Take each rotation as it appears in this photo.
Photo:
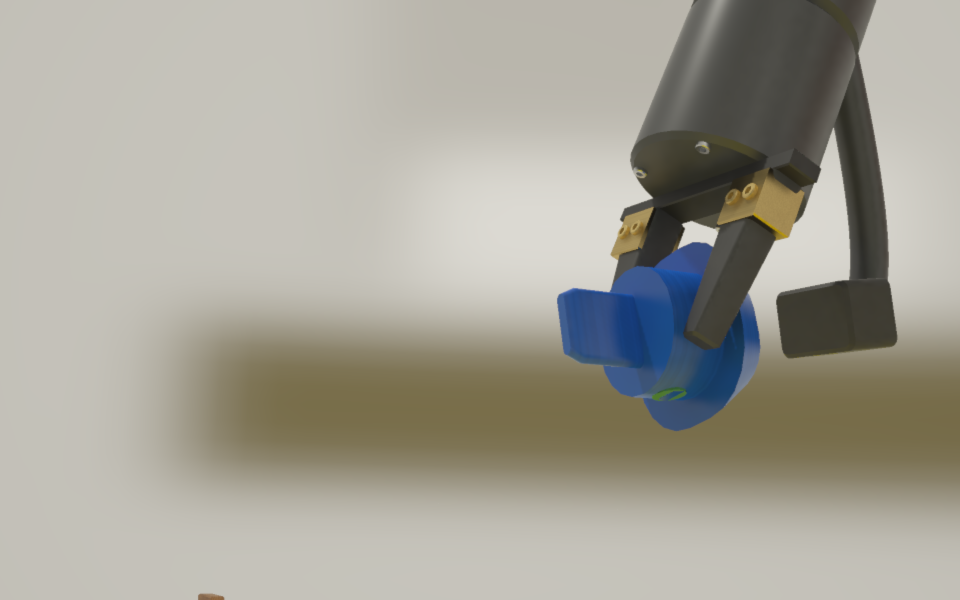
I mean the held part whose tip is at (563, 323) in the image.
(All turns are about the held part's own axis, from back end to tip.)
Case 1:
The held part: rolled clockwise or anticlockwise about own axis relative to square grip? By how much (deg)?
15° anticlockwise
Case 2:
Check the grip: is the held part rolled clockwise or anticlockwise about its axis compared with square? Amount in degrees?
15° anticlockwise
